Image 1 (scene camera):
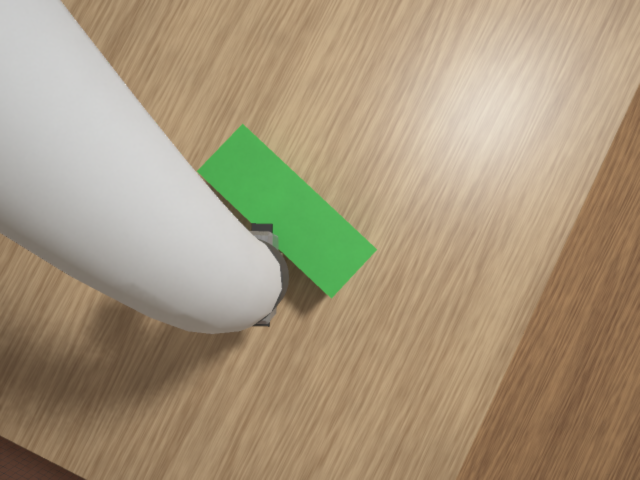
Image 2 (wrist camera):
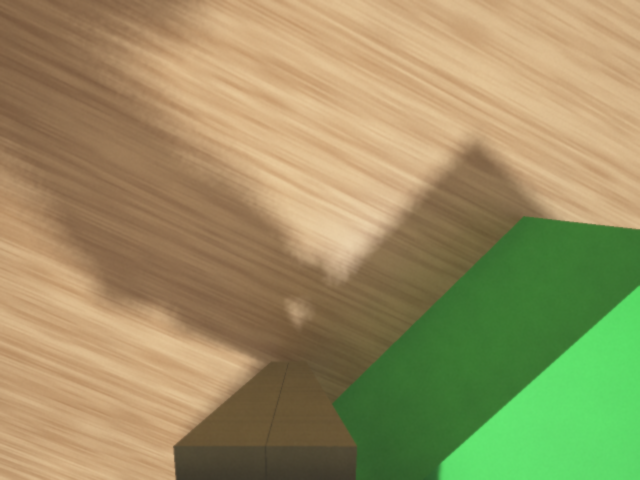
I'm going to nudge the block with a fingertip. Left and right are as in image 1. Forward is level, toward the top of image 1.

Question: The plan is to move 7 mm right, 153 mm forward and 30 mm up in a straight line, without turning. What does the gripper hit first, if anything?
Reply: The block
